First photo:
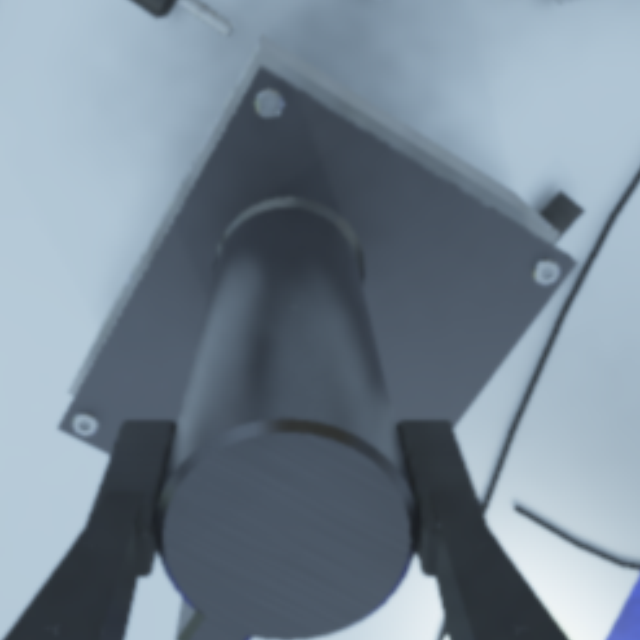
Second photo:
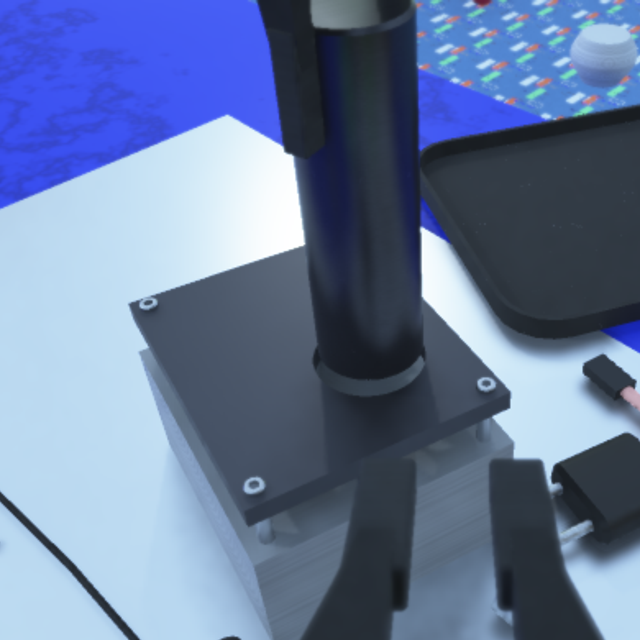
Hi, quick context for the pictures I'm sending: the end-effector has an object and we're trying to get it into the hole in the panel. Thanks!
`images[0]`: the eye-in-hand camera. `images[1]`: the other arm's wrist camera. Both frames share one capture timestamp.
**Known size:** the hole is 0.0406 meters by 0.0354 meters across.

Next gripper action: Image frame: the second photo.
It's lined up and straight, so slide it straight in.
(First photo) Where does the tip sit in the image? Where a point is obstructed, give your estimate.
(286, 275)
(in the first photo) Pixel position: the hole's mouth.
(289, 272)
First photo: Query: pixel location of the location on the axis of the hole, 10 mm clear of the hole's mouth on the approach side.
(290, 285)
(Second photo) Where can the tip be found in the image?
(371, 346)
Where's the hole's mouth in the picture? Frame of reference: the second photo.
(369, 356)
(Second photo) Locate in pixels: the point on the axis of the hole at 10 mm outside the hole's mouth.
(367, 332)
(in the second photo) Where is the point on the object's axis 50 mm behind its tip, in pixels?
(360, 209)
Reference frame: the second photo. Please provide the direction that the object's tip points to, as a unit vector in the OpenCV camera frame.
[-0.01, 0.72, 0.70]
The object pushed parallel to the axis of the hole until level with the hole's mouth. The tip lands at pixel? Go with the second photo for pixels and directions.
(371, 355)
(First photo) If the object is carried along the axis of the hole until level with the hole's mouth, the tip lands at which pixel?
(286, 270)
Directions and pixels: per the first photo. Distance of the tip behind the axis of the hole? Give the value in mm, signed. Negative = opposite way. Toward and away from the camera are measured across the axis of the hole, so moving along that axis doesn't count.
-0.4
